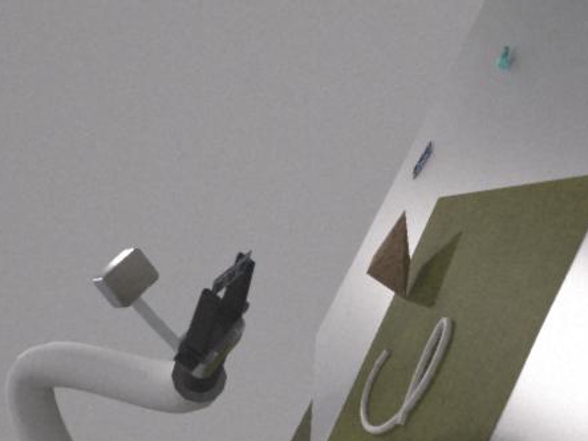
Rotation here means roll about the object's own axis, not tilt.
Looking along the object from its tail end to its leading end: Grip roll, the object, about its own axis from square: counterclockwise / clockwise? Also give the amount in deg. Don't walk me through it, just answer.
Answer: Counterclockwise, 7 degrees
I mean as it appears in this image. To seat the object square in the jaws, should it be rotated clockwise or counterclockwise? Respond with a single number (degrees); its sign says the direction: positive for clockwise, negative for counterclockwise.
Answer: -7
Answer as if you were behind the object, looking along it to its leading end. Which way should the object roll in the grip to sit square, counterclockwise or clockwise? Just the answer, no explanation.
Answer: Clockwise
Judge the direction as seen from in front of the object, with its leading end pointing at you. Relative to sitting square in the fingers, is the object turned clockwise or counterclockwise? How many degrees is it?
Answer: Clockwise, 7 degrees
